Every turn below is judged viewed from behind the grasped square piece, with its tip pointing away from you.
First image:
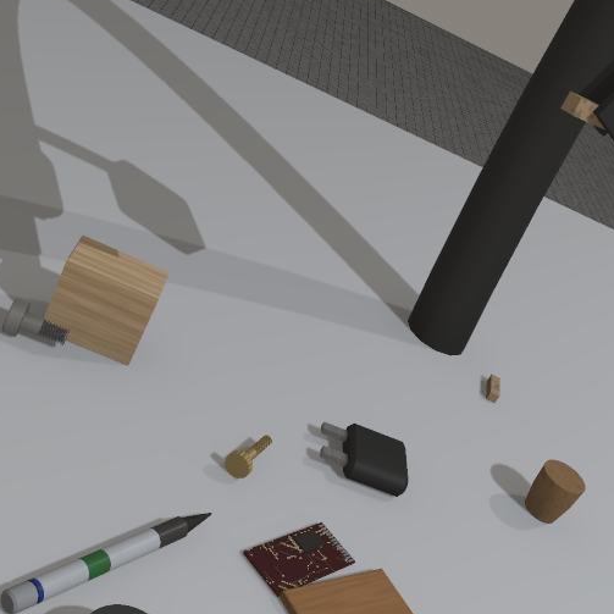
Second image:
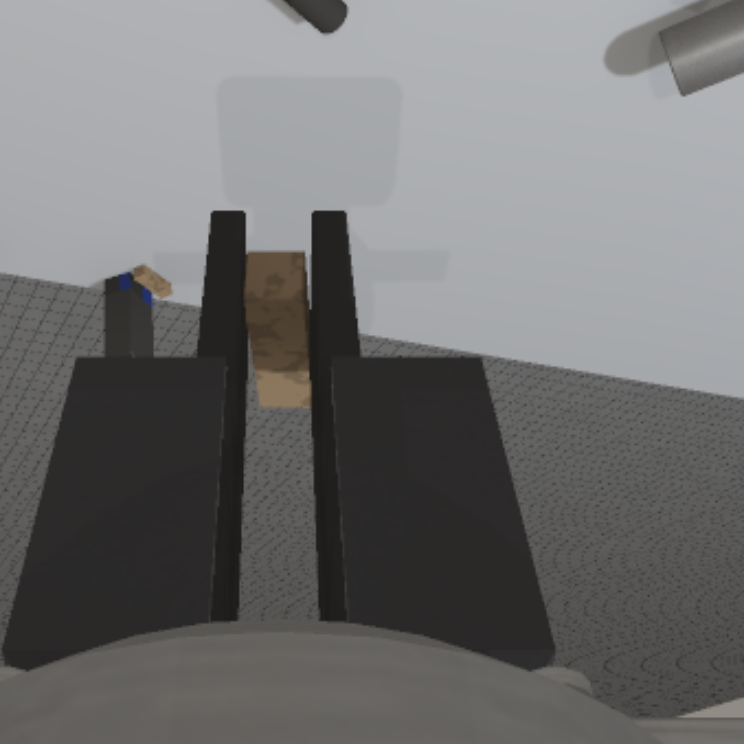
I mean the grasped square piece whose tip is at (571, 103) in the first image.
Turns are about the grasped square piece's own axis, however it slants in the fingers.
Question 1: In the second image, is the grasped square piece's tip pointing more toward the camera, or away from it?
away
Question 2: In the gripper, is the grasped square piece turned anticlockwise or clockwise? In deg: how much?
3° clockwise
